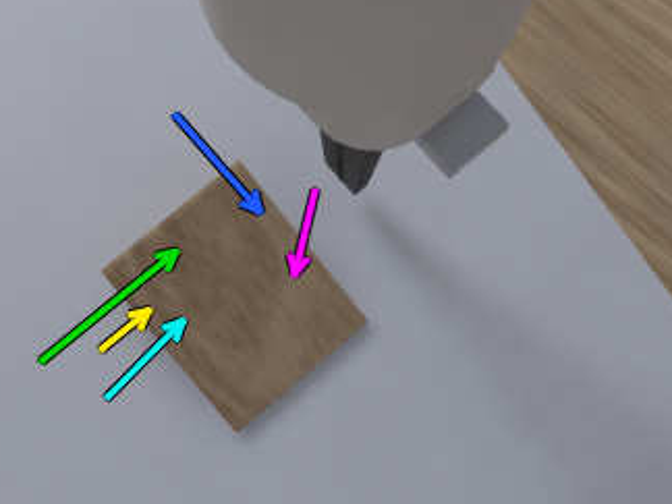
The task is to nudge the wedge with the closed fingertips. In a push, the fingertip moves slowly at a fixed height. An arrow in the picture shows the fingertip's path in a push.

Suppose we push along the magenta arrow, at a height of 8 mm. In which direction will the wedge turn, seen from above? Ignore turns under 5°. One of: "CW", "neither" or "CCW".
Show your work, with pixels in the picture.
The push goes from (315, 191) to (294, 273).
In the picture, it goes mostly down.
The center of mass is at (222, 280).
The push's line passes right of the center of mass.
Pushing down, right of the center of mass, turns it clockwise.
Answer: CW
